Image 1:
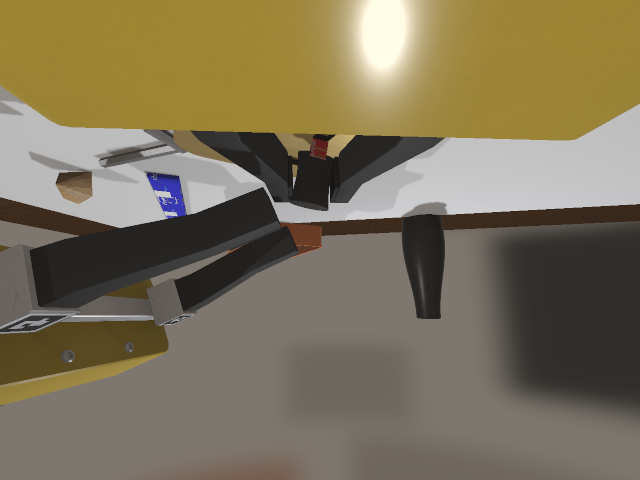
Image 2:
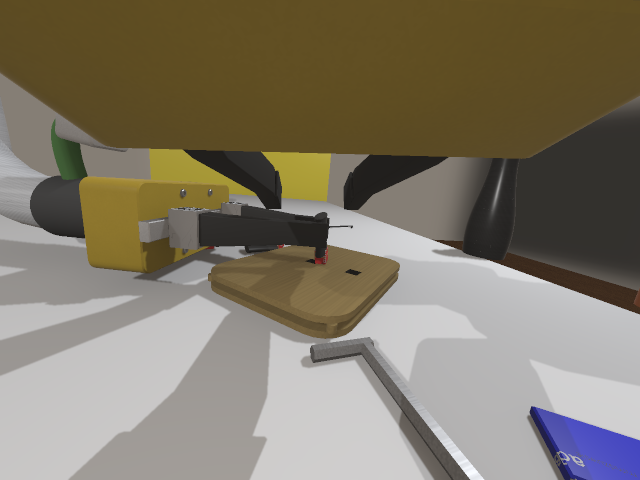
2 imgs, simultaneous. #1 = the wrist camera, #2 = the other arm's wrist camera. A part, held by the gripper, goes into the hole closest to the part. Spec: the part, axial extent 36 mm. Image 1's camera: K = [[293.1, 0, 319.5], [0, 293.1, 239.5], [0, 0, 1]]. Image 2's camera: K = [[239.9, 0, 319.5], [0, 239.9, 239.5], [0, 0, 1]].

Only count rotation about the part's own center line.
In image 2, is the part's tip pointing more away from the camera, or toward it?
Away
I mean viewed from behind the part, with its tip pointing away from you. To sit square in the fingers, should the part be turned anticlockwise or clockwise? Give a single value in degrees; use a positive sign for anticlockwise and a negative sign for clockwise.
9
